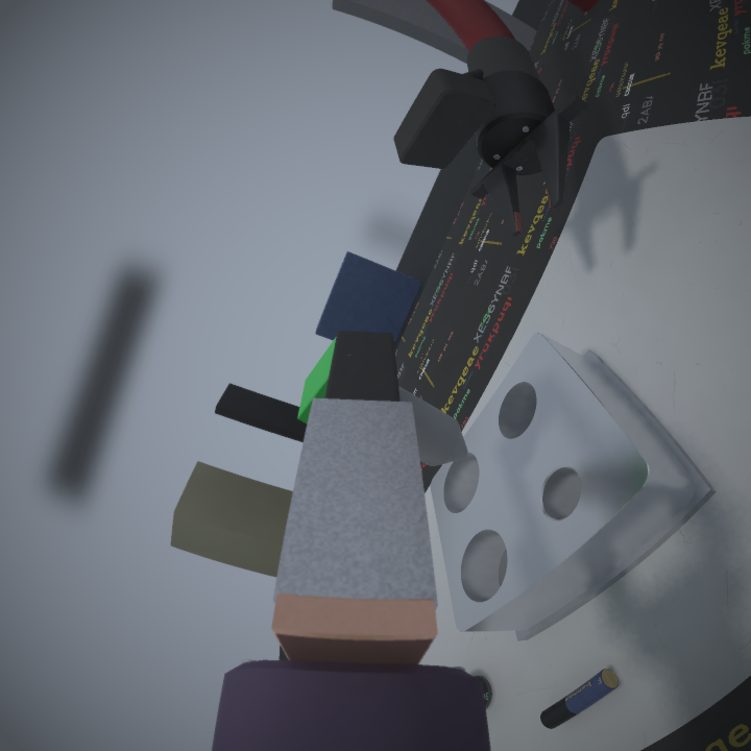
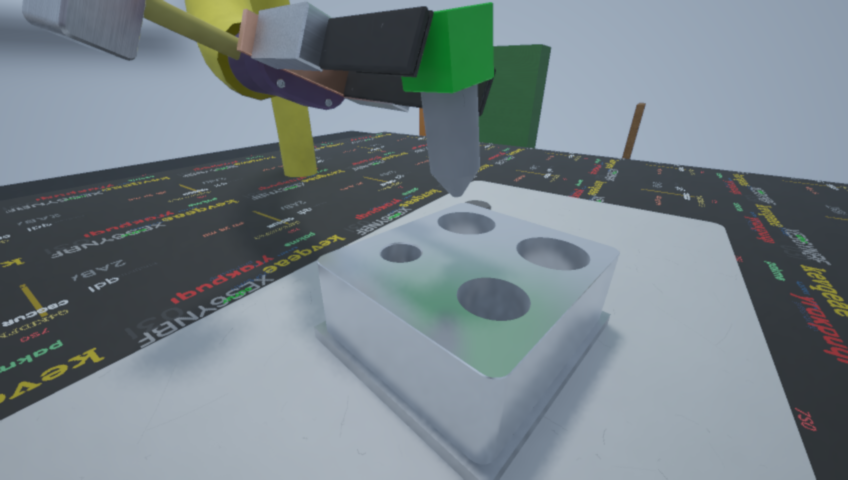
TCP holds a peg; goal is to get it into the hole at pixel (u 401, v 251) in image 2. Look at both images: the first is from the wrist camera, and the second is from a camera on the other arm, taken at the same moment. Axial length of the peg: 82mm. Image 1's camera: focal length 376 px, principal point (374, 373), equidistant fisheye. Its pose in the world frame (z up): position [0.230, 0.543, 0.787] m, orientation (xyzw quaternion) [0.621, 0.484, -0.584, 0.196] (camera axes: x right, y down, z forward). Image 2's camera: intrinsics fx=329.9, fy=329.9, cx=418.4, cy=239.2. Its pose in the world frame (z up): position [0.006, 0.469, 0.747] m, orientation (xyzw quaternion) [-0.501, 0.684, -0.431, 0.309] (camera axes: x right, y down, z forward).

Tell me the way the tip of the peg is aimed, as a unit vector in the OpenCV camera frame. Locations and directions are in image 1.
[0.81, 0.48, 0.33]
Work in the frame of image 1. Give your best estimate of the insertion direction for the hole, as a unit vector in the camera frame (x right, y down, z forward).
[0.92, 0.32, 0.24]
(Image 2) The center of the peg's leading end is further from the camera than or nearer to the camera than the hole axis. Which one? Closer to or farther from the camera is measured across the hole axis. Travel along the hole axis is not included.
Nearer
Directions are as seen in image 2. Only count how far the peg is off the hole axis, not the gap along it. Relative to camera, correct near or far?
Far
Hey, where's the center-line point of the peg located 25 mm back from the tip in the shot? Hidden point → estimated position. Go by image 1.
(425, 433)
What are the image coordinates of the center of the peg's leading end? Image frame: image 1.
(463, 453)
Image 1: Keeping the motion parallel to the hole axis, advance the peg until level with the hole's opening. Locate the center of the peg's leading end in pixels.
(523, 470)
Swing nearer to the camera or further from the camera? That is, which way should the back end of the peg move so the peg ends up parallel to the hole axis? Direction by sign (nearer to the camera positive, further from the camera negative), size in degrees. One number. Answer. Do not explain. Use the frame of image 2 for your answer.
-9
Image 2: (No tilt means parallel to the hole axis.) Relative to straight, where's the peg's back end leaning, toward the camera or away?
It's leaning toward the camera.
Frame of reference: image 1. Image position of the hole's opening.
(559, 492)
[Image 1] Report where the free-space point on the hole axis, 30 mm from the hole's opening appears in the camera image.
(514, 482)
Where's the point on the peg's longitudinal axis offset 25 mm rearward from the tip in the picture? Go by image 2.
(453, 149)
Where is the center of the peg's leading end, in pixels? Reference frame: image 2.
(457, 194)
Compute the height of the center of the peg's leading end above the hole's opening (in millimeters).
40.2
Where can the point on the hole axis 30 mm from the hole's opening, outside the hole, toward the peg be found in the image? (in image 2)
(400, 205)
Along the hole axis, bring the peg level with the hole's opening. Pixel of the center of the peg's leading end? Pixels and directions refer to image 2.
(452, 260)
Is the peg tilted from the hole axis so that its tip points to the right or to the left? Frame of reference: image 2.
Right
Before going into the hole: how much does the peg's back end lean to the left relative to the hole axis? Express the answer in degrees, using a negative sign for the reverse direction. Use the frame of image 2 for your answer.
8
